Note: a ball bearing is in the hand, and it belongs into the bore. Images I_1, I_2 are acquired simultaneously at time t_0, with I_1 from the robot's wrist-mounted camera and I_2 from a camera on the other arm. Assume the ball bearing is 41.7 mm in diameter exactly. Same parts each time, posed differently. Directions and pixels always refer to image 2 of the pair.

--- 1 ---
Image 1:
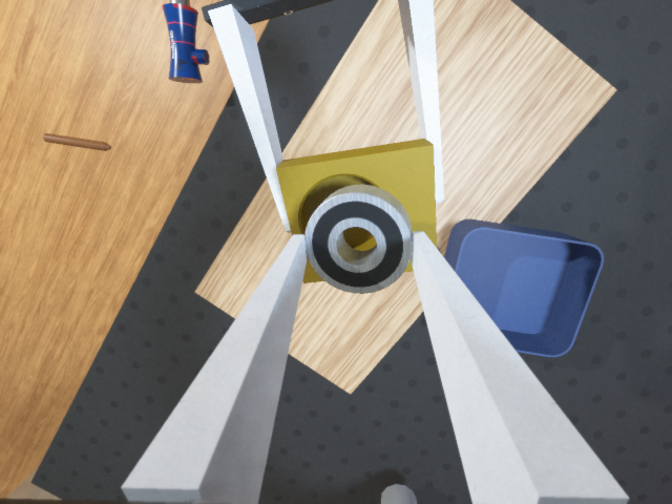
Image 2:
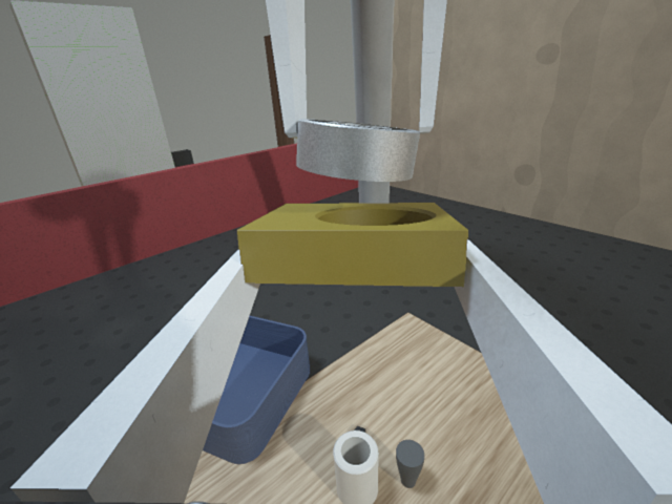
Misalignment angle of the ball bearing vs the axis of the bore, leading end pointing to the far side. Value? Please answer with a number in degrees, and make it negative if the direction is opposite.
6
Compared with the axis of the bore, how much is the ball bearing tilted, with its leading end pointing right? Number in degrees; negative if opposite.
-7

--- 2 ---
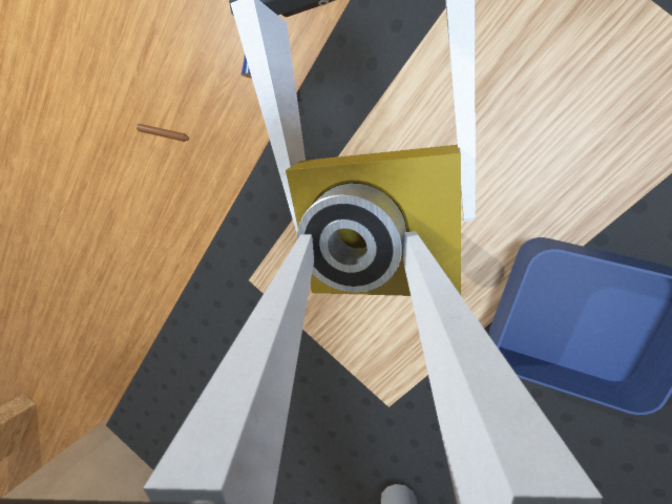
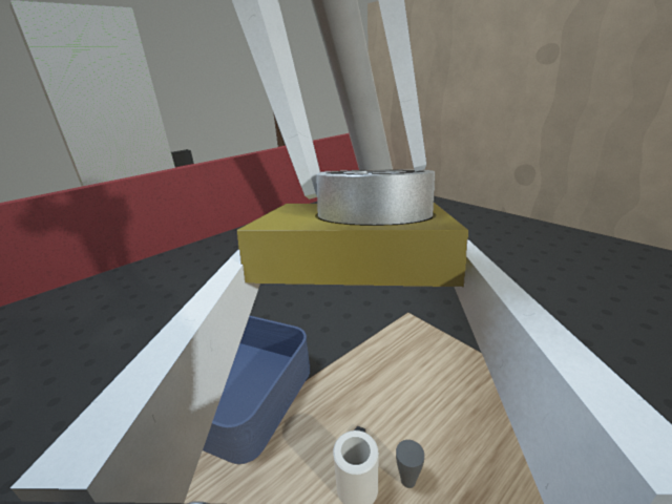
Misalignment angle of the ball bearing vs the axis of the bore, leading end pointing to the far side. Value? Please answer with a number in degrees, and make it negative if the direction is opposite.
0
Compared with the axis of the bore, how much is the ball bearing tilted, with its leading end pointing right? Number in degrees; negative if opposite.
0

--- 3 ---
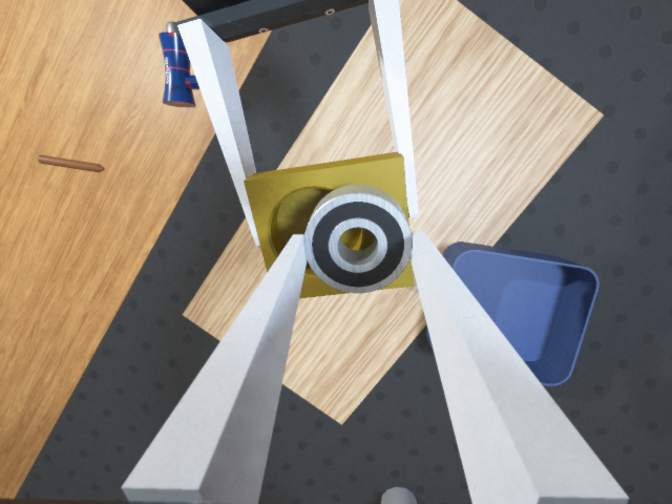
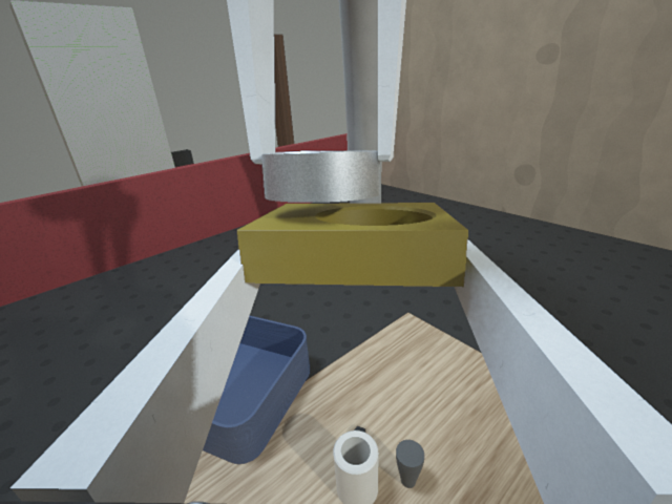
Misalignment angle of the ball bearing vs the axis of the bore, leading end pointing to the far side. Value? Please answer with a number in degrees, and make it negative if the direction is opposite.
0
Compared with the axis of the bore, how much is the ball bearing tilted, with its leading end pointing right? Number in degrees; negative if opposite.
0
